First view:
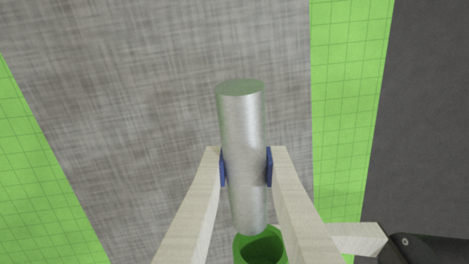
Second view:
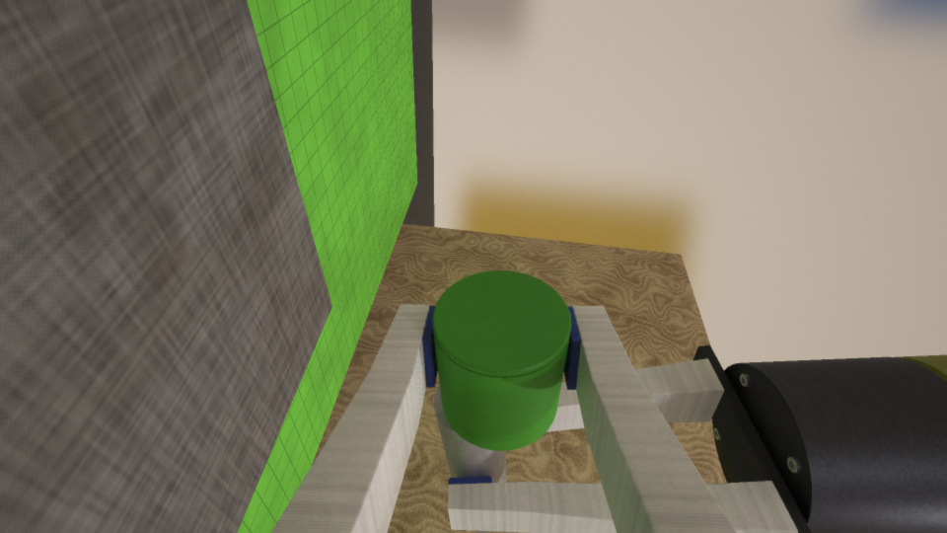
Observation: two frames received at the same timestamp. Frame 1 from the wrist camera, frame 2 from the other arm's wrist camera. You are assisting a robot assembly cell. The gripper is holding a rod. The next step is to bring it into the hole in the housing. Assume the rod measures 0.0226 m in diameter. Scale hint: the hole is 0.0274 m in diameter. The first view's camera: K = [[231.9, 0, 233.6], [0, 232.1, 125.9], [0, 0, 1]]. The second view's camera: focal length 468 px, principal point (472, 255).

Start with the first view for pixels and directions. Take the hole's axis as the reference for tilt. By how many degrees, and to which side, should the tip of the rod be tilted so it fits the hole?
2° to the left

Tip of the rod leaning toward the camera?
No

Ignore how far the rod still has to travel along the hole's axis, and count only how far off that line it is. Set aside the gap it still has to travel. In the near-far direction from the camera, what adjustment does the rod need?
Move it nearer the camera.

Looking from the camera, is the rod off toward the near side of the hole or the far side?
Far side
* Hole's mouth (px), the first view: (260, 246)
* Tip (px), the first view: (249, 219)
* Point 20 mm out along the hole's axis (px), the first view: (260, 223)
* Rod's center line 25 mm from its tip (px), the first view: (247, 190)
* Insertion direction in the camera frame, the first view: [0.05, 0.89, 0.45]
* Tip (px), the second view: (467, 400)
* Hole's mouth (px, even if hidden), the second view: (499, 395)
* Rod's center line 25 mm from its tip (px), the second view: (473, 437)
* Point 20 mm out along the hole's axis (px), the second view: (498, 430)
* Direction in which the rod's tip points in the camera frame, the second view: [-0.07, -0.75, -0.66]
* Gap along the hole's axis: 12 mm
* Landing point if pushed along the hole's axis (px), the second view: (466, 378)
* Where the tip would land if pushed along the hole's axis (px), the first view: (250, 232)
